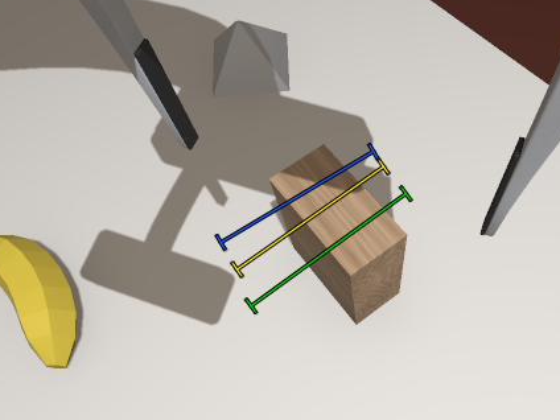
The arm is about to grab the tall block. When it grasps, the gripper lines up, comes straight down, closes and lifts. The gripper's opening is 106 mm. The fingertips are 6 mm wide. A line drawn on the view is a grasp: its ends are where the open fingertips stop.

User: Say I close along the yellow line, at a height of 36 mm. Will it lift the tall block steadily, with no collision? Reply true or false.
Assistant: true
